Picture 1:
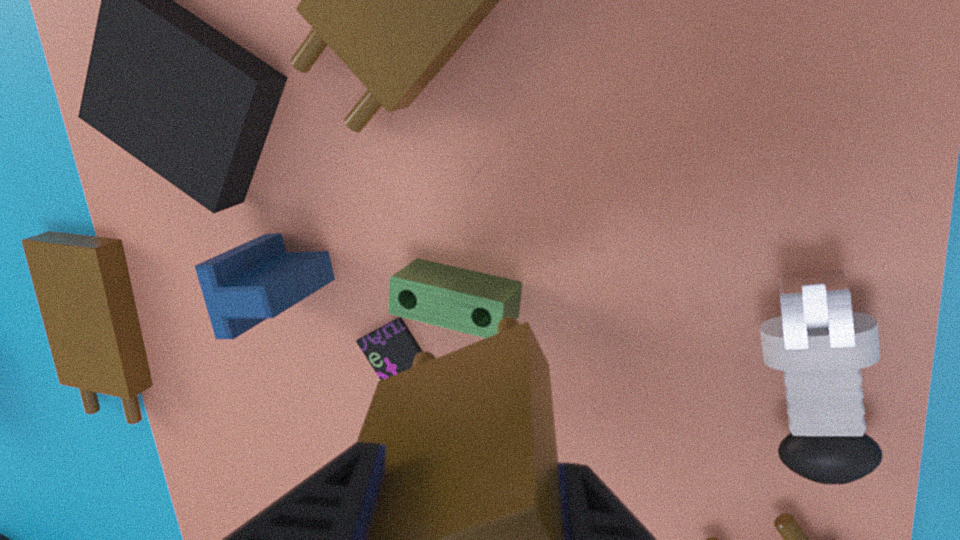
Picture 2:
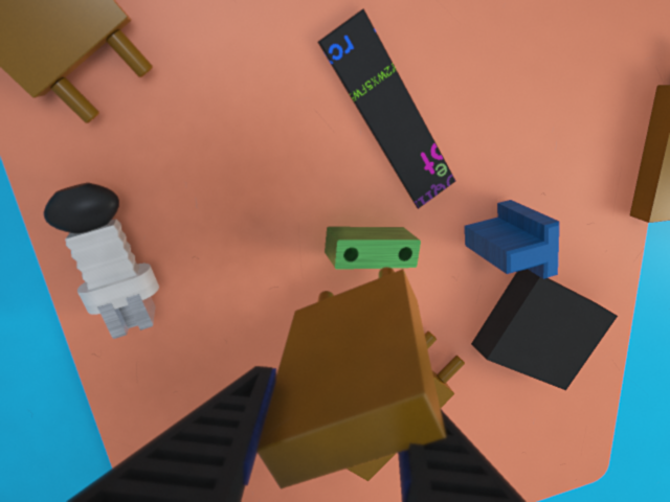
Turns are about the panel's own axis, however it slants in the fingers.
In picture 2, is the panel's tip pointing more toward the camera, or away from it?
away

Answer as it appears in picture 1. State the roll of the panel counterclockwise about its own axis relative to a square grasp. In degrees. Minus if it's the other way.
30

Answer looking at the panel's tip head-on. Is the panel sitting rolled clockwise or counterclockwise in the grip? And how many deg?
clockwise, 30°

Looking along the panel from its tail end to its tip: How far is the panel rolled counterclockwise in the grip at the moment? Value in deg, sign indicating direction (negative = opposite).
30

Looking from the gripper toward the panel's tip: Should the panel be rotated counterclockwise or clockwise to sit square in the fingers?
clockwise
